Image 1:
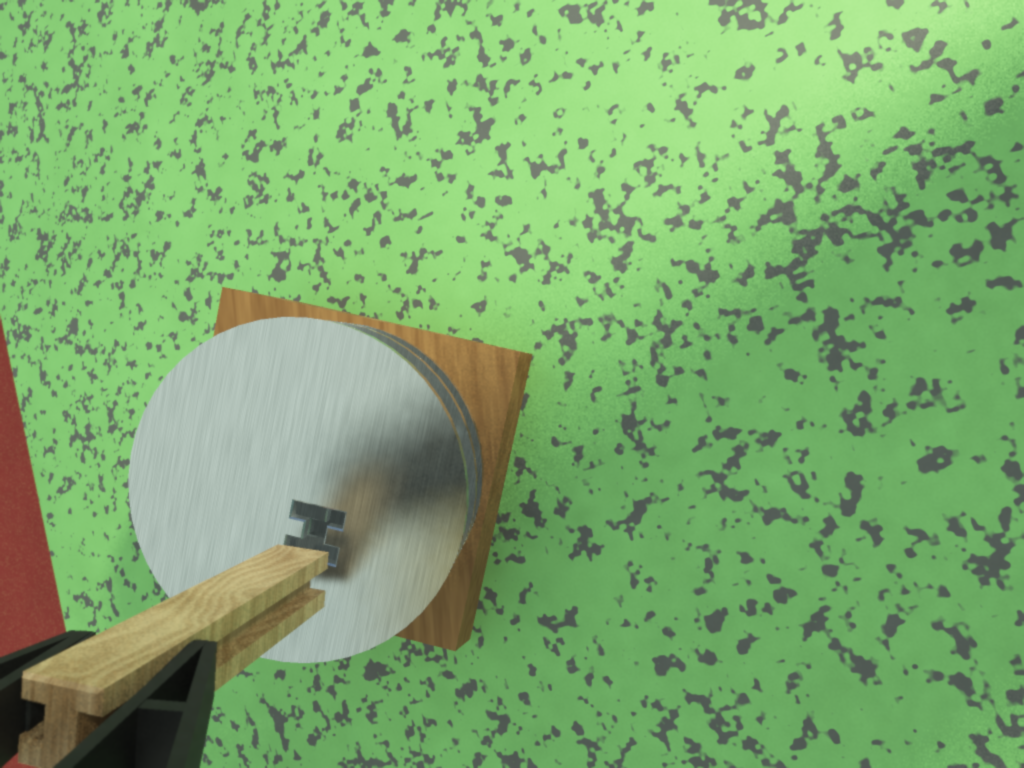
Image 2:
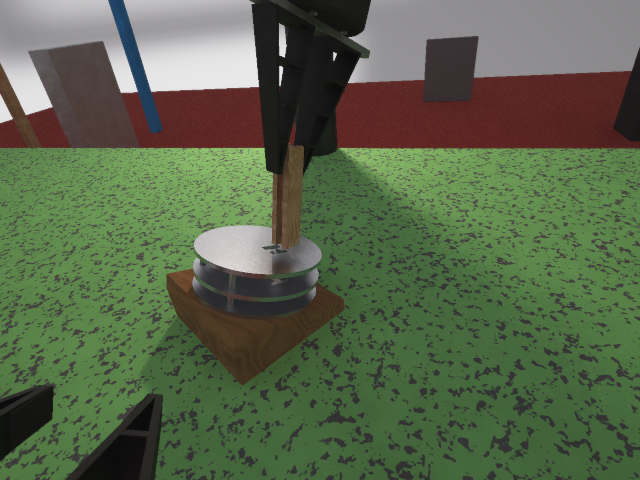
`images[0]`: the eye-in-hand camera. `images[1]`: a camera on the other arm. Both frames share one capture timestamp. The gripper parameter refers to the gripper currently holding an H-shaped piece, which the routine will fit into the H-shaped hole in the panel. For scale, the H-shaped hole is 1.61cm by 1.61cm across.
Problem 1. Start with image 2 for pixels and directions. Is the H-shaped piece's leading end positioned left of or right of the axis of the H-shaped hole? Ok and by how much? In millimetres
Right, 8 mm
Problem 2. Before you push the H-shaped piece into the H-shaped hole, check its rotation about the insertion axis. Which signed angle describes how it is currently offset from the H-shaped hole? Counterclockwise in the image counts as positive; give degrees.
+7°
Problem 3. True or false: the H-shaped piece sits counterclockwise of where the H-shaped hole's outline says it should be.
True.
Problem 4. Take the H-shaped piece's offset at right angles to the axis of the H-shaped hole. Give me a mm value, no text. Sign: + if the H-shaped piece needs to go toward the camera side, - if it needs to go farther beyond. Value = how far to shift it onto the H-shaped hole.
-6
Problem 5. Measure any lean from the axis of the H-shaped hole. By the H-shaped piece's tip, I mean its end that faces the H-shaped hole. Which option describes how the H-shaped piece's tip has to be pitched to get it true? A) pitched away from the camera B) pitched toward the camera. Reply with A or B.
B
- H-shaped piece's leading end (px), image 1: (302, 574)
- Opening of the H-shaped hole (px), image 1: (314, 532)
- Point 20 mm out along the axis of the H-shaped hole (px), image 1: (284, 554)
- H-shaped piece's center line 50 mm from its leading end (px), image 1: (179, 651)
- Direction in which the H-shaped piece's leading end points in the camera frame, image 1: [0.19, -0.03, 0.98]
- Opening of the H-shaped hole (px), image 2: (275, 249)
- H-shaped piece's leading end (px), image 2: (285, 244)
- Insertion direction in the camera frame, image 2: [-0.15, 0.93, 0.34]
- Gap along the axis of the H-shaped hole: 8 mm
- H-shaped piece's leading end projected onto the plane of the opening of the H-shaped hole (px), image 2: (284, 253)
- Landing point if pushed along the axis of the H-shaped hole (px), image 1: (313, 565)
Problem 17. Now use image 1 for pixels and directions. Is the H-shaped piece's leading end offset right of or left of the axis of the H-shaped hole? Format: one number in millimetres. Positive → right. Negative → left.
0
